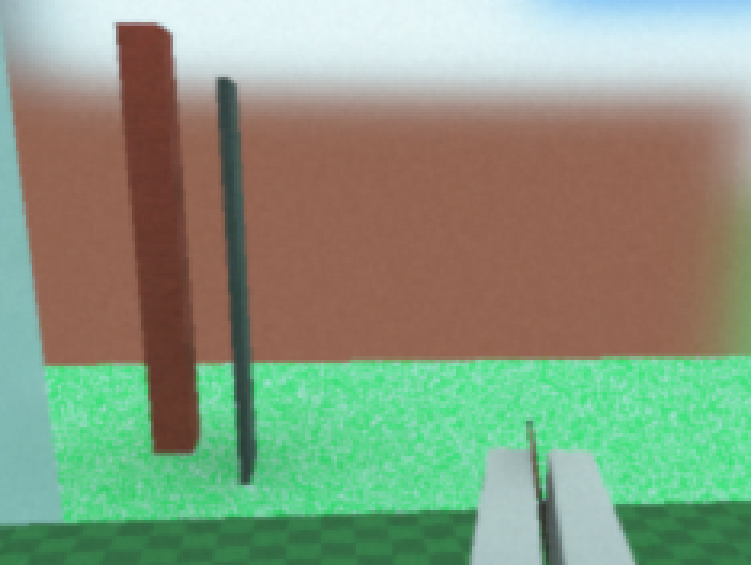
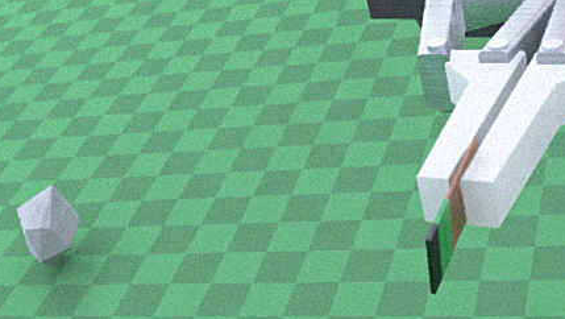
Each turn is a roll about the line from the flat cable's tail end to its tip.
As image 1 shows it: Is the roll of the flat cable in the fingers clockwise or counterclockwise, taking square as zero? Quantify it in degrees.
10° counterclockwise

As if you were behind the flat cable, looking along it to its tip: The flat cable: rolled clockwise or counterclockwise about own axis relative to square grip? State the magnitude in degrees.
10° counterclockwise

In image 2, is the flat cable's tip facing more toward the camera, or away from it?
toward

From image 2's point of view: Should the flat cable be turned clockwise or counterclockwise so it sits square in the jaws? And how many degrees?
10° counterclockwise
